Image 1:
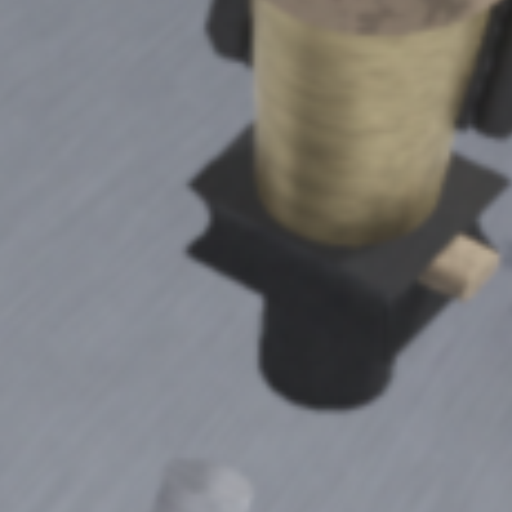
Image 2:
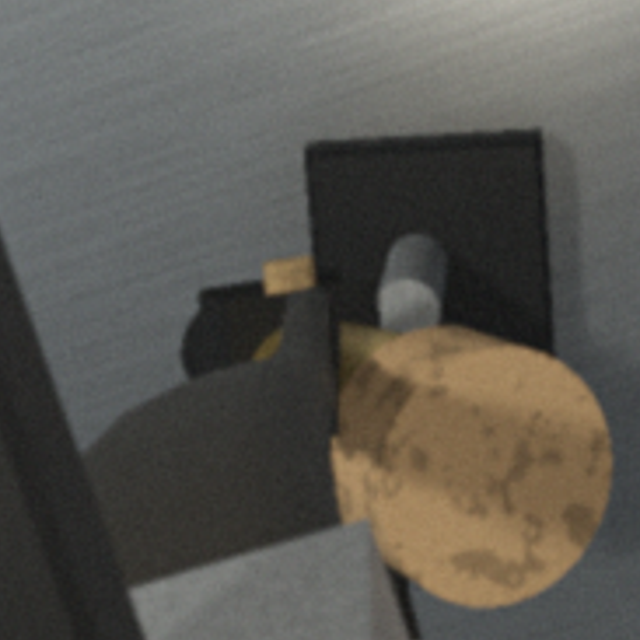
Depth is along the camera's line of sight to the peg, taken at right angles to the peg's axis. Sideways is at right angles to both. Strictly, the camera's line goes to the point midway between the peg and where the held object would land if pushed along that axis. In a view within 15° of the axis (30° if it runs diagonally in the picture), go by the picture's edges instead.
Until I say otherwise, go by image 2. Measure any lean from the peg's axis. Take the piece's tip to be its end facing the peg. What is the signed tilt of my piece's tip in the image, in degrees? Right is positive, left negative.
-24°
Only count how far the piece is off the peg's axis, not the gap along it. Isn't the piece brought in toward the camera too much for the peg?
No
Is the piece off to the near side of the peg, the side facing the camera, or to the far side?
far
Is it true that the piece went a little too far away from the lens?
Yes
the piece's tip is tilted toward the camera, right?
no
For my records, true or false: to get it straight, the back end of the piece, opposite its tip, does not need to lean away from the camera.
False
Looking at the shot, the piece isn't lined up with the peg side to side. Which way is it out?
Left
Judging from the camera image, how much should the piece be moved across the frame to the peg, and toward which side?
18.3 mm toward the right
